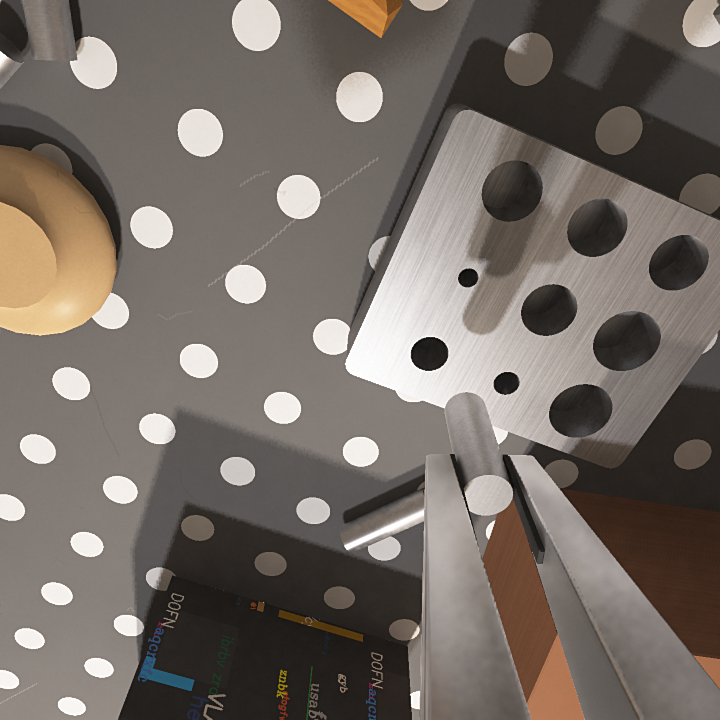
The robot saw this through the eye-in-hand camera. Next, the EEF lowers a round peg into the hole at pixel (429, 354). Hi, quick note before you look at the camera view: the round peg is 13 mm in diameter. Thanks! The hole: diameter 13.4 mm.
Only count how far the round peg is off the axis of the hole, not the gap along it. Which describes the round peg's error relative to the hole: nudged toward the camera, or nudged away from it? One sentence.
It's nudged away from the camera.
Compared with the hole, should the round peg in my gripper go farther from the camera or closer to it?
It should go closer to the camera.
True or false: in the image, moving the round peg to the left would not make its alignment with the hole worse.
True
